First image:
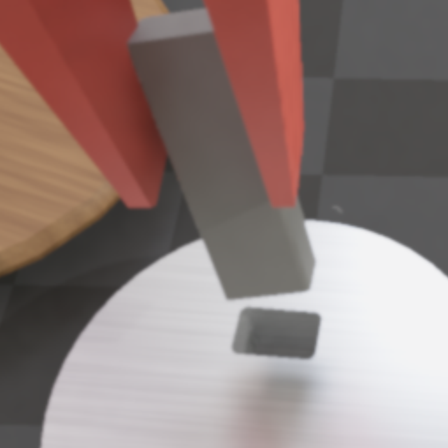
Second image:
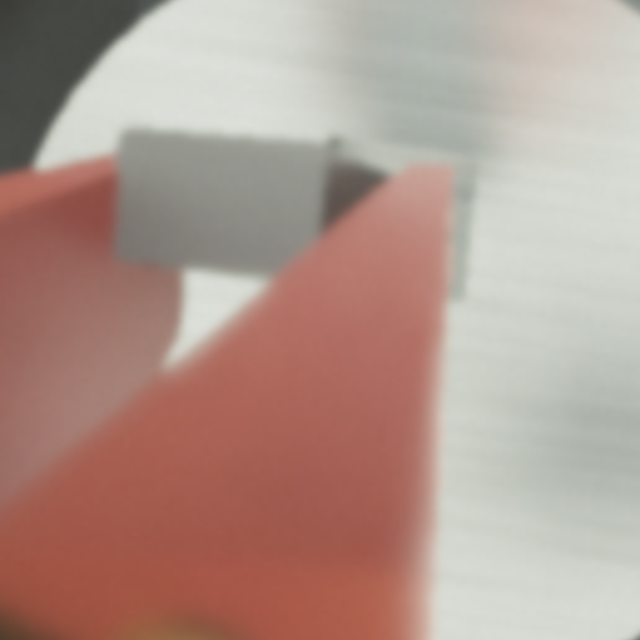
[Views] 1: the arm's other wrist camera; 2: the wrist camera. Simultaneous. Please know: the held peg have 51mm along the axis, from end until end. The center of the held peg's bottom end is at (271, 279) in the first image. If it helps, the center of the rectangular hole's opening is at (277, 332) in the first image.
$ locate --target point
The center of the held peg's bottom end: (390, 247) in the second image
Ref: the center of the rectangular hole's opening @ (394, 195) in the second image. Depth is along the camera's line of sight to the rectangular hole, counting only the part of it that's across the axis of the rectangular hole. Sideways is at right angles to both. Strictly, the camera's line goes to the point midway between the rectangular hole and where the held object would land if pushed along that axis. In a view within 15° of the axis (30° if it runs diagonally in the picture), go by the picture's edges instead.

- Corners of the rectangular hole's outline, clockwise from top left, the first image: (241, 305), (323, 312), (314, 360), (229, 353)
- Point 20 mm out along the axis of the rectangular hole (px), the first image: (261, 282)
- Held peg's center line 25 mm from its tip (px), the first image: (233, 168)
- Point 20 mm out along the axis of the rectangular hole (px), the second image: (370, 241)
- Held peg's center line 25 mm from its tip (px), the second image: (317, 228)
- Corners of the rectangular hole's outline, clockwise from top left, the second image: (320, 133), (480, 157), (466, 257), (309, 233)
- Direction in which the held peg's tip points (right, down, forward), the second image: [0.19, 0.08, 0.98]
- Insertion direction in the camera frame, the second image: [0.05, -0.25, 0.97]
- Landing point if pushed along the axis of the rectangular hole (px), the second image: (412, 198)
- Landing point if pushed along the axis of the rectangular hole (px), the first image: (287, 333)
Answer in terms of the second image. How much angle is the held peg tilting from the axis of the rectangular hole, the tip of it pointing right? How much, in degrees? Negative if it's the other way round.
15
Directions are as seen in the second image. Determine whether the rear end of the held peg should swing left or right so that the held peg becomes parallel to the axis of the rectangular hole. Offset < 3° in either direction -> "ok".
Right
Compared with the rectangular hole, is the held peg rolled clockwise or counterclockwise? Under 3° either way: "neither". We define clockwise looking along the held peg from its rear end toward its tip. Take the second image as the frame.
Counterclockwise
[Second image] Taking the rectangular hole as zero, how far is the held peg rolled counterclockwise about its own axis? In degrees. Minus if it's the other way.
5
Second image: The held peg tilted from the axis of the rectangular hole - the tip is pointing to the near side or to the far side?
Far side
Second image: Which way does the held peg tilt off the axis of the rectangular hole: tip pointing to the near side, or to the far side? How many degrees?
14° to the far side
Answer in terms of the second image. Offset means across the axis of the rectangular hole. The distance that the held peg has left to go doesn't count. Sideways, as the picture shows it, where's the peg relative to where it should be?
Too far right
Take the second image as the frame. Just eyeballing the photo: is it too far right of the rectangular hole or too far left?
It's too far right.
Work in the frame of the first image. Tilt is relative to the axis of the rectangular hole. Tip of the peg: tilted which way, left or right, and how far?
2° to the right
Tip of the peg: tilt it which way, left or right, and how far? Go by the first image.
2° to the left
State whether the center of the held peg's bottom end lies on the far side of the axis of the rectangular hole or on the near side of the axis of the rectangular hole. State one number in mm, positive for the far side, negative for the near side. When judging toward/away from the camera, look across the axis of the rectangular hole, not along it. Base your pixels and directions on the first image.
-0.8
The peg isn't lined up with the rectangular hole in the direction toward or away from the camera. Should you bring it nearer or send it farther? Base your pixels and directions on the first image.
Farther
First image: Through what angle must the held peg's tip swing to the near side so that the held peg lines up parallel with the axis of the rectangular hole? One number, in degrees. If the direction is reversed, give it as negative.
-20
